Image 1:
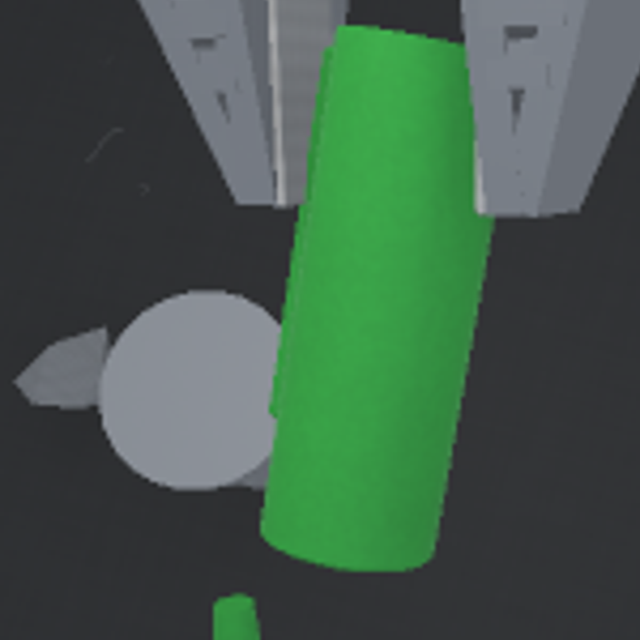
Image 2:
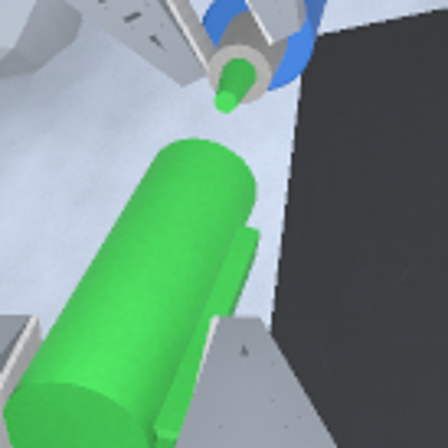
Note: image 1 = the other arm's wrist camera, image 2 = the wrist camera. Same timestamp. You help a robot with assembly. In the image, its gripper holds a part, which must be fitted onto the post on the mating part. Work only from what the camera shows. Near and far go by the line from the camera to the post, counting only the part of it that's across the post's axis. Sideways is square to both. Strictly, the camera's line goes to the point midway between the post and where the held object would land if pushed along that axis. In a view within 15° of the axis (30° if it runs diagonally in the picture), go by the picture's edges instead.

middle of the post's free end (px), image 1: (233, 603)
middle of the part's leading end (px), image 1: (347, 543)
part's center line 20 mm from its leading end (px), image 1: (389, 291)
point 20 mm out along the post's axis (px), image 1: (211, 336)
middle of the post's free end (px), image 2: (225, 102)
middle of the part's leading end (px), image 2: (203, 183)
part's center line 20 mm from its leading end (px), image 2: (147, 295)
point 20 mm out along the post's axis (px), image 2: (191, 172)
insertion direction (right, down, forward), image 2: [0.02, -0.29, 0.96]
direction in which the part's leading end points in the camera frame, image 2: [0.14, -0.46, 0.88]
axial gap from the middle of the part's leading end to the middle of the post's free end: 1.6 mm
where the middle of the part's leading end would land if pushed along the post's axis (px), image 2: (206, 177)
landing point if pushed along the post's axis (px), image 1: (348, 561)
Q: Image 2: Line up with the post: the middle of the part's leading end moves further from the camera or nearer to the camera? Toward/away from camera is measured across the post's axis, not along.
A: nearer
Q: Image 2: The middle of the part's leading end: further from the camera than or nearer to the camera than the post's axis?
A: further
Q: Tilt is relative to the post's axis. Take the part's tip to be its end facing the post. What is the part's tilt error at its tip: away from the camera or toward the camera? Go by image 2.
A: The tip is off by 12° toward the camera.
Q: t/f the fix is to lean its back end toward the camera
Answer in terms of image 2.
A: true
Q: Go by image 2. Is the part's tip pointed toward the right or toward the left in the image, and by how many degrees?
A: Toward the right, 2°
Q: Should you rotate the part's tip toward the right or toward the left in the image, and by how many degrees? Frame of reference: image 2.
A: Toward the left, 2°
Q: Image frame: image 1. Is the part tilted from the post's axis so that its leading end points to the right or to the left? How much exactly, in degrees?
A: left, 12°
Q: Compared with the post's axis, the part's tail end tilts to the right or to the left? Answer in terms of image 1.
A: right
